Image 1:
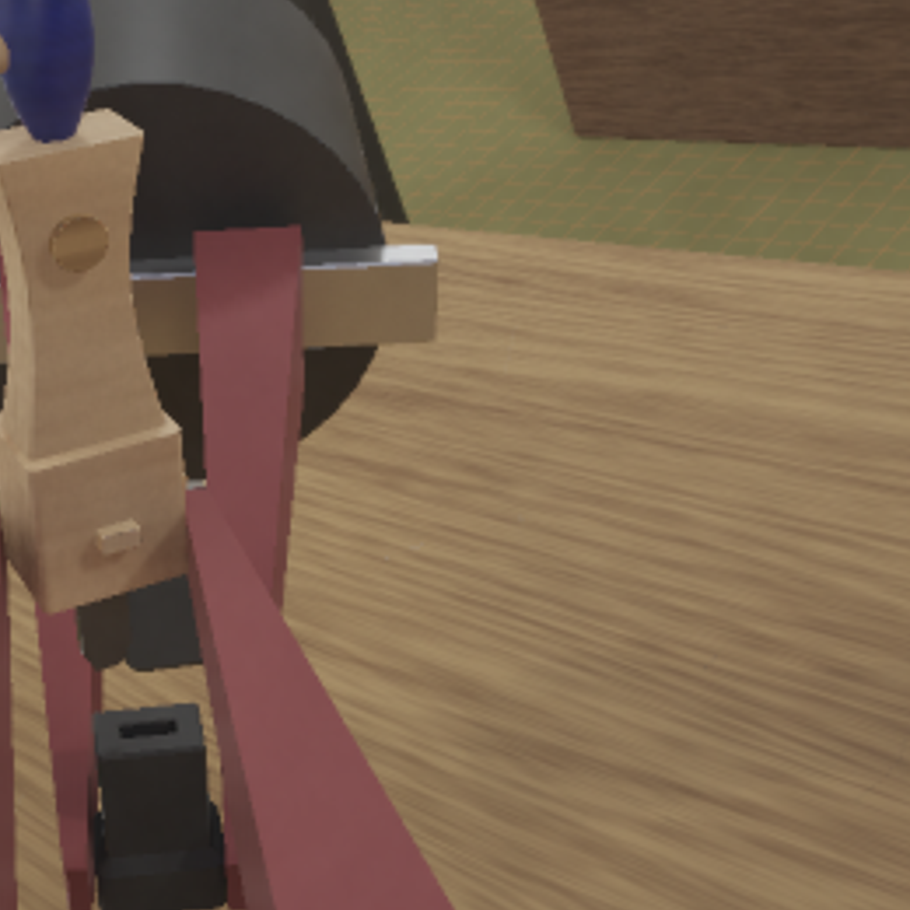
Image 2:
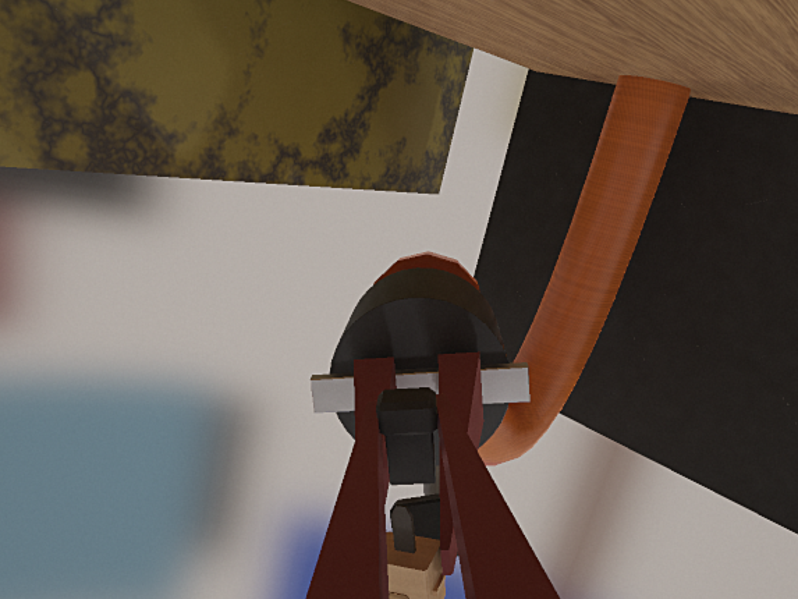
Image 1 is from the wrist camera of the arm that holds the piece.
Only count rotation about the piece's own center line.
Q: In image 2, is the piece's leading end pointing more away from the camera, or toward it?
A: toward
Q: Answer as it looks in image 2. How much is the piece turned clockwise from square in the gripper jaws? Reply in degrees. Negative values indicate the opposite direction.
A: 19
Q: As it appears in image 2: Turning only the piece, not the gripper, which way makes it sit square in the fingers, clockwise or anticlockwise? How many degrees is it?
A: anticlockwise, 19°
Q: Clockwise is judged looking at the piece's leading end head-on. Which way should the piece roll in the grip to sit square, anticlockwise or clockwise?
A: anticlockwise
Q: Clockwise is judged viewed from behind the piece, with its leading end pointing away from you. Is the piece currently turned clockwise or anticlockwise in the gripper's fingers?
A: anticlockwise
